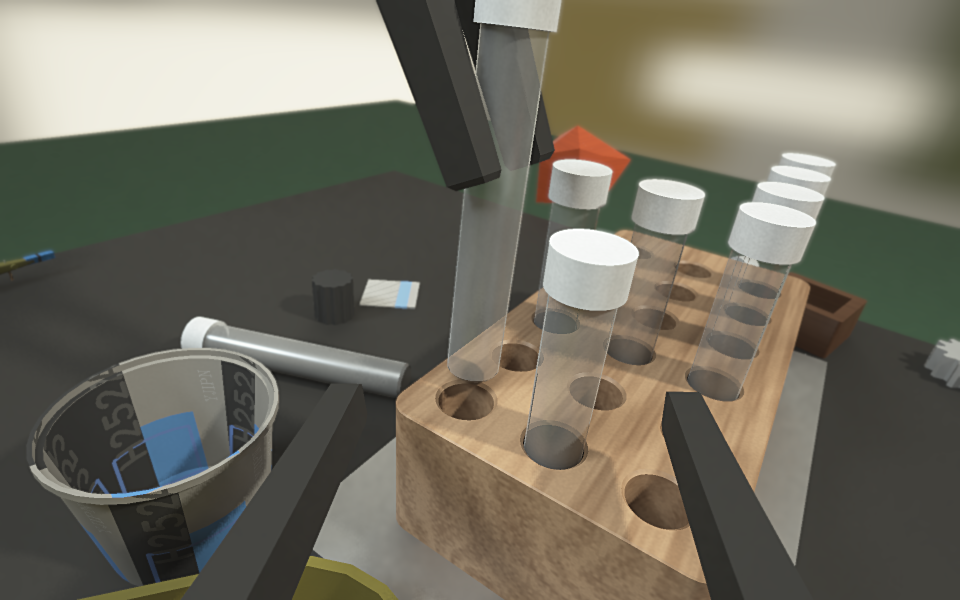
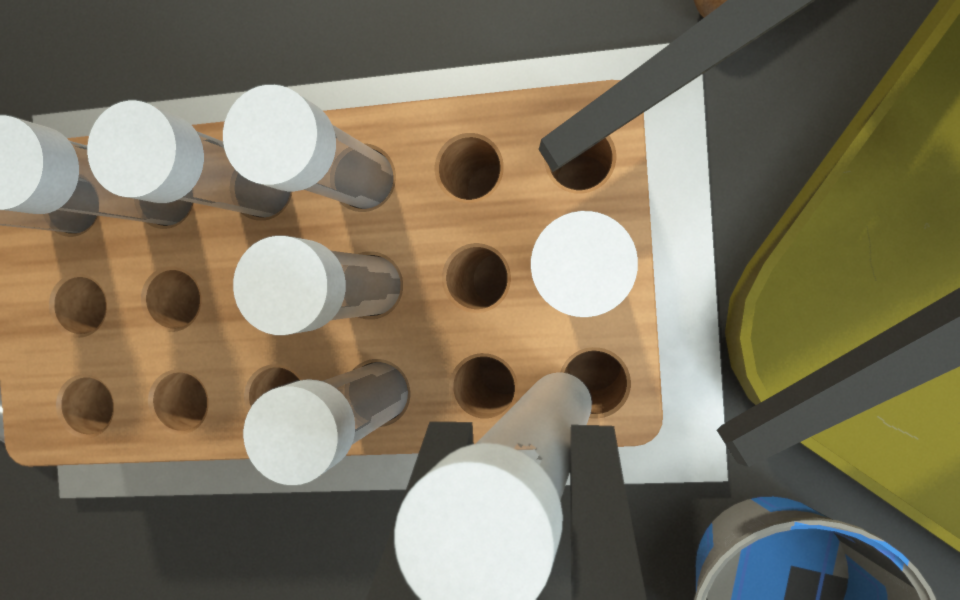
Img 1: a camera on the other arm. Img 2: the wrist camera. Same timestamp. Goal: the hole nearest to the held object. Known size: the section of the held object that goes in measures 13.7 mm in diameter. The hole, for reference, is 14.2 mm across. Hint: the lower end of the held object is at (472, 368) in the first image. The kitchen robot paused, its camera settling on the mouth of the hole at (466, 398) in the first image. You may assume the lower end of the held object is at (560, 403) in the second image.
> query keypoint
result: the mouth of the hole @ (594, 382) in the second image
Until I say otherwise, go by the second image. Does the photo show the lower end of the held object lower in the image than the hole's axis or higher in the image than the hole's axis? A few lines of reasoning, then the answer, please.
Tip at (560, 403), hole at (594, 382)
Gap along the axis ≈ 3.2 mm
Pushed straight in, it lands at (561, 400)
Its miss has a component of 18.7 px toward the bottom of the picture
Scale that way ≈ 4.47 px/mm
Offset = 18.7 / 4.47 = 4.2 mm
Answer: Lower
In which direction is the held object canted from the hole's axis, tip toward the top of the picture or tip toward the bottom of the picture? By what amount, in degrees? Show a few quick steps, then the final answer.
Tip at (560, 403)
50 mm back along its center line: (528, 454)
If it were straight, that would be at (545, 453)
The difference has a component of 1.0 px toward the bottom of the picture
At about 6.48 px/mm, that's 1.0 / 6.48 = 0.2 mm
Its tail end leans asin(0.2 / 50) = 0° that way
Answer: 0°
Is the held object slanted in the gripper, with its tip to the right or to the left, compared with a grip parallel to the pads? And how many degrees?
Right, 6°
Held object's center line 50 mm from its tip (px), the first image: (495, 183)
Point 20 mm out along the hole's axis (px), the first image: (472, 332)
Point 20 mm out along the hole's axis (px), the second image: (594, 396)
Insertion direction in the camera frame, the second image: [0.15, -0.02, 0.99]
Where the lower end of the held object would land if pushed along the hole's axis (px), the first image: (471, 378)
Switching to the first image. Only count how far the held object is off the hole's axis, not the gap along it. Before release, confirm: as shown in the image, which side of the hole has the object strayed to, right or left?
Right
